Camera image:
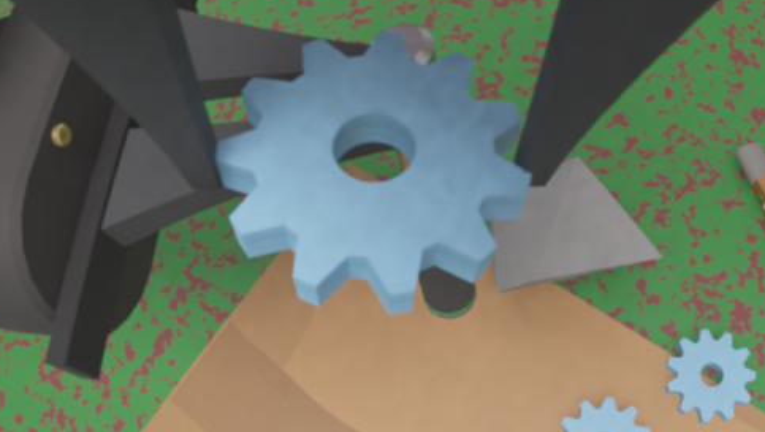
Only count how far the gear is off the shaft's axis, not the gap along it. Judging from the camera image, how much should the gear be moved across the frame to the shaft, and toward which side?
10.4 mm toward the right
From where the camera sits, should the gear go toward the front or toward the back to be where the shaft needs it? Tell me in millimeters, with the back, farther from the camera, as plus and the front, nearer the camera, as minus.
+31.0 mm
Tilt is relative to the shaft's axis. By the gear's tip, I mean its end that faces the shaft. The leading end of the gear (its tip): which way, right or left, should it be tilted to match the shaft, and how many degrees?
Right, 10°
